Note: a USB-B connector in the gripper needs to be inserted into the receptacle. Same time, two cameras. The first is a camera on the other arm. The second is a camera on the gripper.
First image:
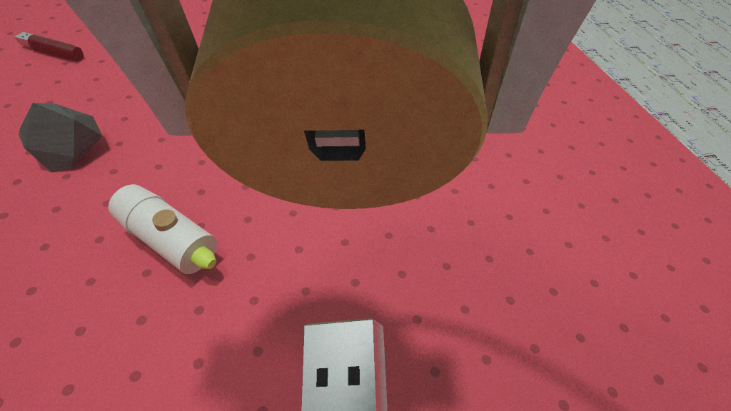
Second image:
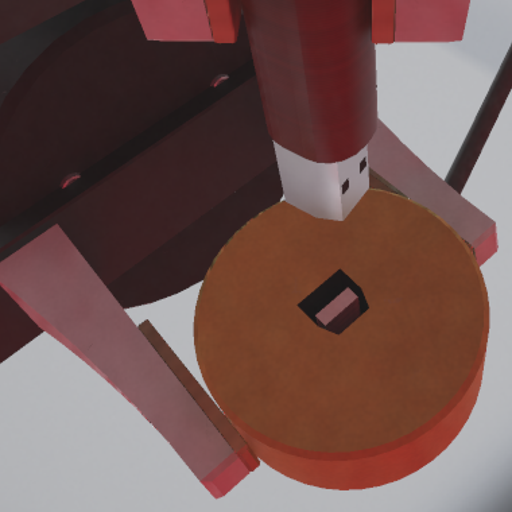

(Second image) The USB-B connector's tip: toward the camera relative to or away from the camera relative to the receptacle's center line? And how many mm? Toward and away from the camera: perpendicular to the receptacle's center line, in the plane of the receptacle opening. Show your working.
The second image: leading end at (330, 192), receptacle at (336, 303)
The first image: leading end at (348, 325), receptacle at (337, 146)
Let g be the gap along the axis, d the offset away from the second image's camera, and s the offset to the right in the second image
s ≈ 2.3 mm
In the second image it looks 12.8 mm out along the axis: 0.45 g + 0.89 d - 0.02 s = 12.8
In the first image it looks 20.9 mm out along the axis: 0.82 g - 0.53 d + 0.22 s = 20.9
Solving: g = 25.8 mm, d = 1.4 mm
=> away, 1.4 mm
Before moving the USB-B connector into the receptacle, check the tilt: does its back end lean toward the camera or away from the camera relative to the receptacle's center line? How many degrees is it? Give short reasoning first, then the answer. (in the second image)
Leading end at (330, 192)
20 mm back along its center line: (315, 70)
If it were straight, that would be at (308, 75)
The difference has a component of 3.5 px away from the camera
At about 7.48 px/mm, that's 3.5 / 7.48 = 0.5 mm
Its back end leans asin(0.5 / 20) = 1° that way, so its leading end points toward the camera
=> away, 1°
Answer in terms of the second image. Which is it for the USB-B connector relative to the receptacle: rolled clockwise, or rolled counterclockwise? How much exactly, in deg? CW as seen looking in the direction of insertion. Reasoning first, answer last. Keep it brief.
Across its leading end, its midline runs from (305, 179) to (356, 205)
Matched to the receptacle, that would run from (310, 174) to (351, 210)
So it's rolled about 15° counterclockwise
=> counterclockwise, 15°
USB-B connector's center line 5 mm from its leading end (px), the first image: (349, 371)
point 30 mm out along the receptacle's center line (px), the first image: (324, 364)
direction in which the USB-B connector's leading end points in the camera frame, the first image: [-0.03, -0.89, 0.45]
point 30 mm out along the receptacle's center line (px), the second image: (308, 184)
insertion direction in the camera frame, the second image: [0.09, 0.59, 0.80]
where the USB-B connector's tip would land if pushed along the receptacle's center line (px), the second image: (349, 292)
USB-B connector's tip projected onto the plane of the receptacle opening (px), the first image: (354, 146)
